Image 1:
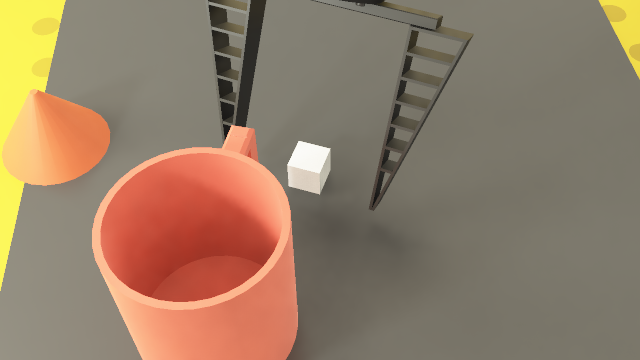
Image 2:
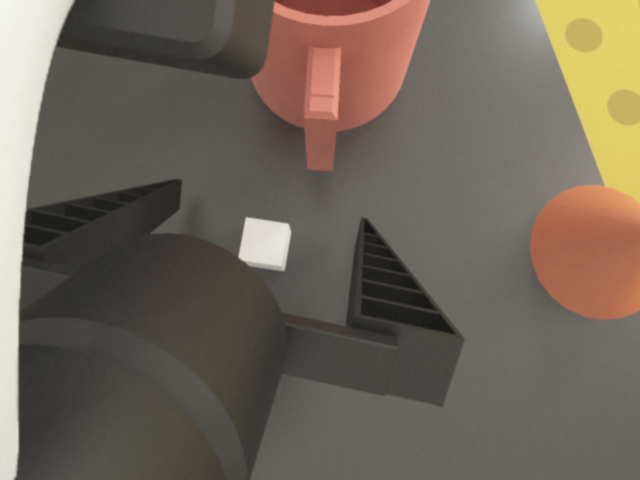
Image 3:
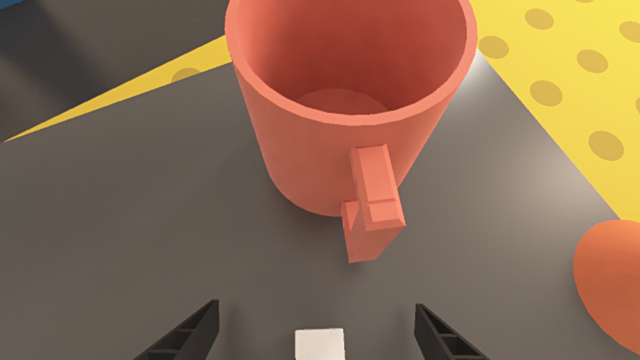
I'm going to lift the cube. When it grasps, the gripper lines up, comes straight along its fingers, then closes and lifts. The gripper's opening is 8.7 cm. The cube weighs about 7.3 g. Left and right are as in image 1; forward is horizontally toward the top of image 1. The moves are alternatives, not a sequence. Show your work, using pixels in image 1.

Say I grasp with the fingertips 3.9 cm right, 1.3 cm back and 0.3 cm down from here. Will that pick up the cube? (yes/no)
Open fingertips: (300, 182) and (442, 226)
Their height above the table: 1.0 cm
Way in: a finger hits the cube at (309, 155).
Answer: no

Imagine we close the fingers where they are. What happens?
Open fingertips: (235, 162) and (372, 204)
Their height above the table: 1.4 cm
Way in: clear.
The fingers overlap it by 1.2 cm from their tips.
Width at the pads: 1.9 cm
Once gripped, the pads press on it head-on.
Weight: about 7.3 g
Center of mass: (309, 167)
The pads can hold that.
Answer: It's held firmly, and lifts cleanly.

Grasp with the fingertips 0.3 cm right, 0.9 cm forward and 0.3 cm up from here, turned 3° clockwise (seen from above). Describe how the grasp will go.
Open fingertips: (243, 145) and (376, 192)
Their height above the table: 1.6 cm
Way in: clear.
The fingers overlap it by 0.9 cm from their tips.
Width at the pads: 2.0 cm
Once gripped, the pads press on it head-on.
Weight: about 7.3 g
Center of mass: (309, 167)
The pads can hold that.
Answer: It's held firmly, and lifts cleanly.

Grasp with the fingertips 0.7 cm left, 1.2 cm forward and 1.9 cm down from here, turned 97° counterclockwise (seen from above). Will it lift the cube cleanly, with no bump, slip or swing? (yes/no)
Open fingertips: (270, 243) and (311, 135)
Their height above the table: -0.5 cm
Way in: a finger hits the mug at (238, 204).
Answer: no
